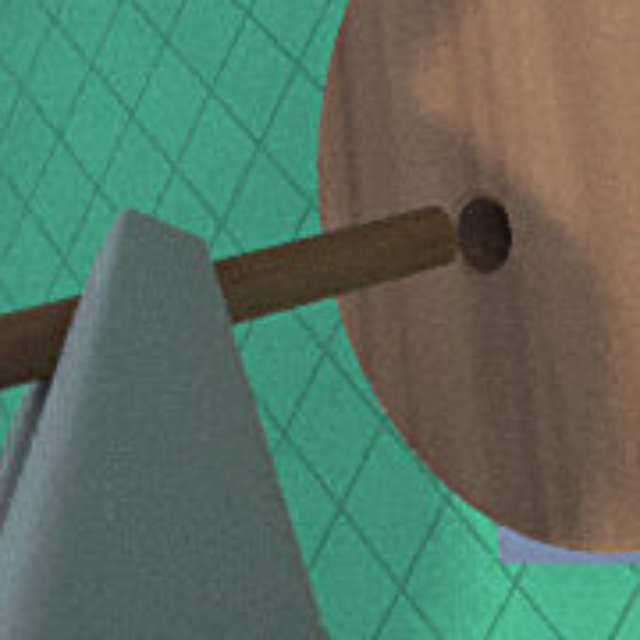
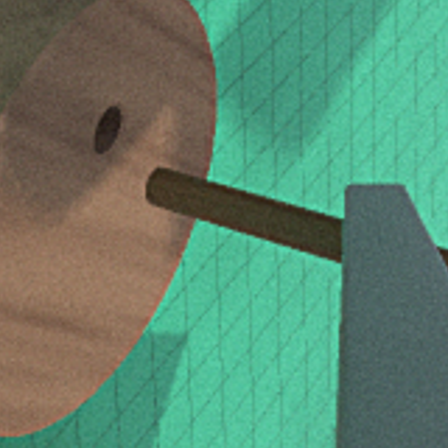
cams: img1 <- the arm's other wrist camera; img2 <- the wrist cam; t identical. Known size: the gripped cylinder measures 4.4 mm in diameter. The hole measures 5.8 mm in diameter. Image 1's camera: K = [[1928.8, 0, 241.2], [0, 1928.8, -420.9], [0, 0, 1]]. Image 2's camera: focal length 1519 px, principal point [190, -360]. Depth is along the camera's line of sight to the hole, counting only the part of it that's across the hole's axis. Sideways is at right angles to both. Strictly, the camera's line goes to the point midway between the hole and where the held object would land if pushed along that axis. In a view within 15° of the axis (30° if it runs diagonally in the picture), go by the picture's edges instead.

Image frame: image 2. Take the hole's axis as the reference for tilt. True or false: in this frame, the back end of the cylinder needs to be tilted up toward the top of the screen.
False

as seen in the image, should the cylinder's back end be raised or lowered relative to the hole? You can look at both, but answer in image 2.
it should be lowered.

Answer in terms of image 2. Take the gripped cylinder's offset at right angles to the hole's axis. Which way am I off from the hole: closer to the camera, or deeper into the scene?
Closer to the camera.

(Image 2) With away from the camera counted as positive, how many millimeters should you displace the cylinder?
0.7 mm

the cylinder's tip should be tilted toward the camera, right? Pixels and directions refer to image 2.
yes

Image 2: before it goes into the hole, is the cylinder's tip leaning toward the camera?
no
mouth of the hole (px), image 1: [479, 234]
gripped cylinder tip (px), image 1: [437, 235]
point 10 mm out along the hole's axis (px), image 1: [391, 232]
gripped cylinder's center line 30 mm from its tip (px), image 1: [108, 323]
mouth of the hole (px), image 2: [110, 131]
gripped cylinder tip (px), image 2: [157, 186]
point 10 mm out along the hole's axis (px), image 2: [179, 159]
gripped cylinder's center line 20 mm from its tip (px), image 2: [298, 228]
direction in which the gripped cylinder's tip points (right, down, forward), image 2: [-0.77, 0.00, 0.63]
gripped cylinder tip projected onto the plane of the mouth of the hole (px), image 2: [96, 159]
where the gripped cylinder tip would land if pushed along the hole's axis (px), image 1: [515, 237]

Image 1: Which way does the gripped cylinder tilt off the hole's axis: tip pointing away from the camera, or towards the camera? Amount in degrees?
towards, 4 degrees

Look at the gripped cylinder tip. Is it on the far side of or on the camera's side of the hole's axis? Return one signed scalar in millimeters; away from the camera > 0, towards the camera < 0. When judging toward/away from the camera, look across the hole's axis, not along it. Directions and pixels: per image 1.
-3.7
